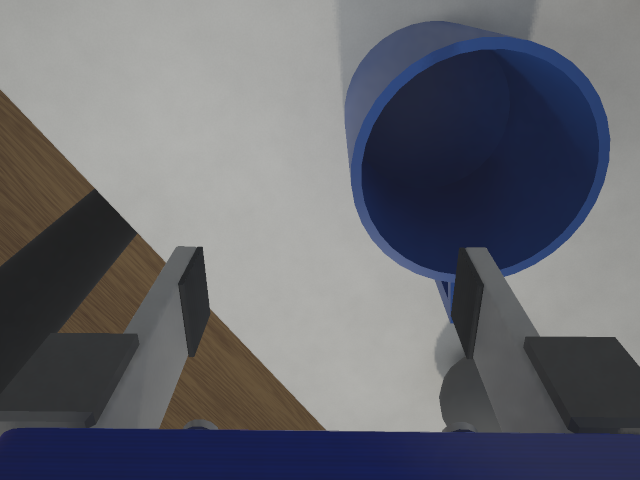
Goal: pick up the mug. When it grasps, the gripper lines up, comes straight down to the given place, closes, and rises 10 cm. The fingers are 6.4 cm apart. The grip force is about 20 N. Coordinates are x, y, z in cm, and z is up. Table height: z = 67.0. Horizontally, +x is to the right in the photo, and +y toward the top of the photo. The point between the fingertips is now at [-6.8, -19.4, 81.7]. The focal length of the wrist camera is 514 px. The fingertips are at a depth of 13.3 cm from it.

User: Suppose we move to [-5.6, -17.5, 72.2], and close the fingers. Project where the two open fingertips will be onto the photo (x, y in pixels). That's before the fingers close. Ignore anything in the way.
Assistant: [281, 123] and [437, 123]

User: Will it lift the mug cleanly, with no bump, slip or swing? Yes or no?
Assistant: Yes

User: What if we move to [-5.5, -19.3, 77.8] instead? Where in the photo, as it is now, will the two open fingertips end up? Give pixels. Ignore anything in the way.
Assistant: [270, 217] and [466, 217]

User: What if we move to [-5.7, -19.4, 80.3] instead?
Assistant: [255, 253] and [482, 254]

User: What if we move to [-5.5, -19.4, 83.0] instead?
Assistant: [248, 308] and [519, 309]

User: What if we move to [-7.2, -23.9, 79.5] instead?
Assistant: [219, 361] and [410, 362]
